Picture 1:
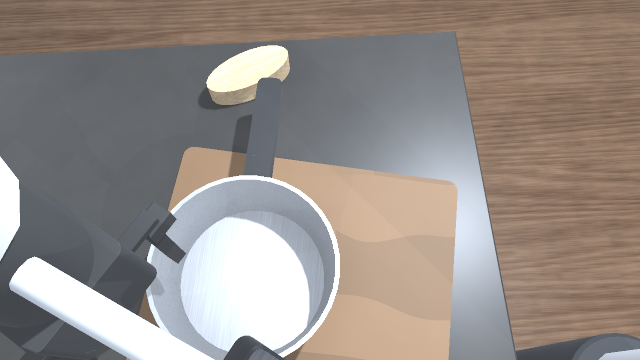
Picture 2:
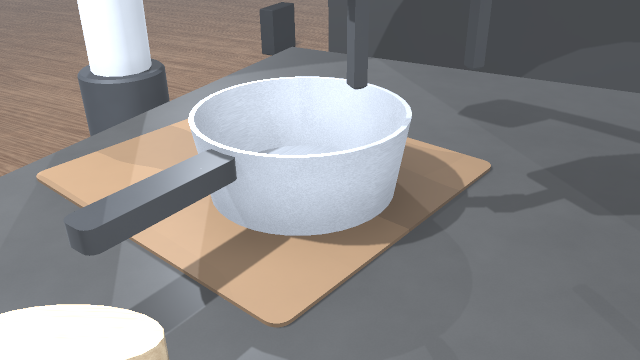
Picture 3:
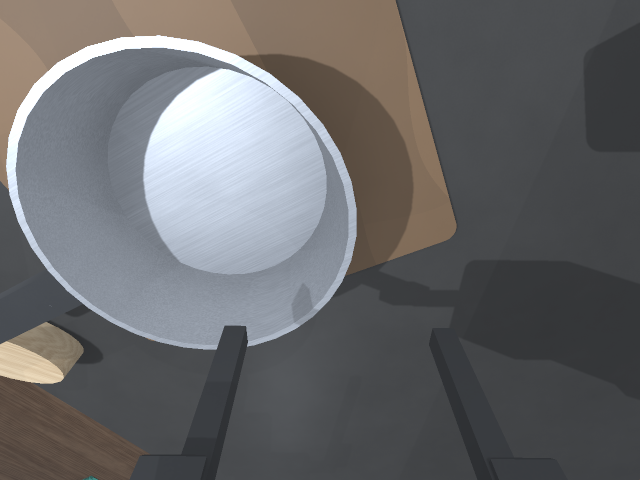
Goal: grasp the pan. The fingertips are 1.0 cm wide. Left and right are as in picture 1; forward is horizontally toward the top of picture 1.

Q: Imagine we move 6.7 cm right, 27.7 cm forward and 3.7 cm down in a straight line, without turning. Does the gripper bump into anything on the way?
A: No.
